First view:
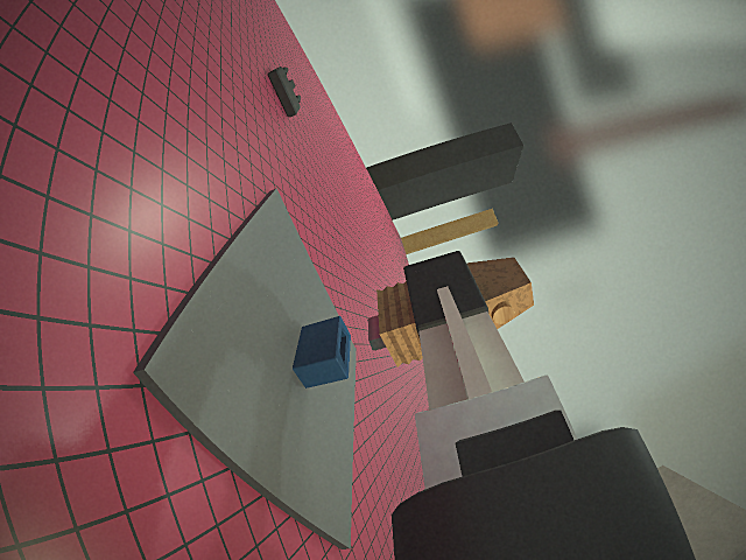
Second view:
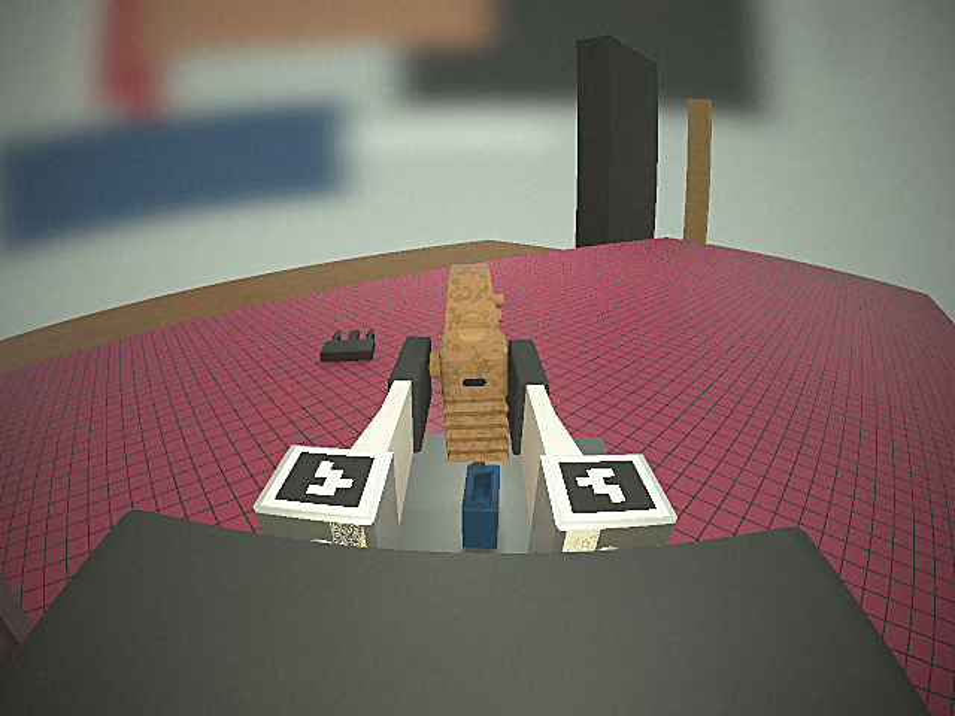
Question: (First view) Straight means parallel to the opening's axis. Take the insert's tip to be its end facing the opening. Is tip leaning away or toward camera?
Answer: away

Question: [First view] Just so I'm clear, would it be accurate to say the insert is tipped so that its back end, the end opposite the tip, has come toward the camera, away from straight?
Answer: Yes

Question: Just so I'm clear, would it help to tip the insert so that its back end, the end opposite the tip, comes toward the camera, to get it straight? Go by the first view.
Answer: No

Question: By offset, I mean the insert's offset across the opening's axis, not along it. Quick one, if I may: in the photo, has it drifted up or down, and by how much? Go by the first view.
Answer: Up, 2 mm

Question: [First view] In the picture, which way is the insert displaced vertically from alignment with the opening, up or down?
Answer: Up

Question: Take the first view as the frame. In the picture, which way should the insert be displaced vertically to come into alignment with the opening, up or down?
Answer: Down
